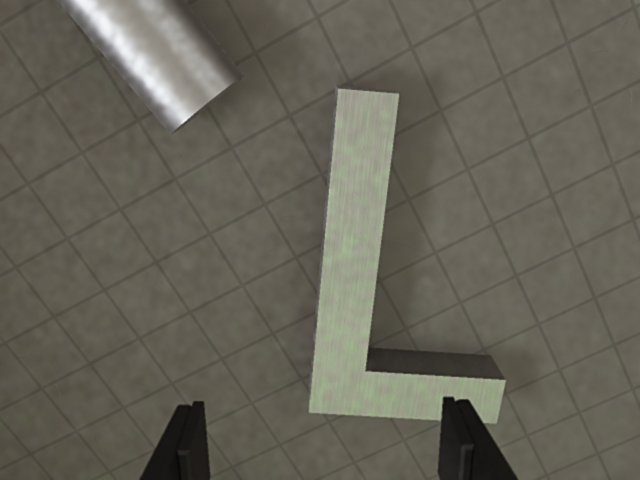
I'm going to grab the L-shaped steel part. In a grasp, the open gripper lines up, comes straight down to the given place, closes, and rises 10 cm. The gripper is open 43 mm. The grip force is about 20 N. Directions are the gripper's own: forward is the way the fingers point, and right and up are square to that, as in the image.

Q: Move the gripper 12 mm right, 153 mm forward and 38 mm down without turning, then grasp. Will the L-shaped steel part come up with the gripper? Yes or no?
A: Yes
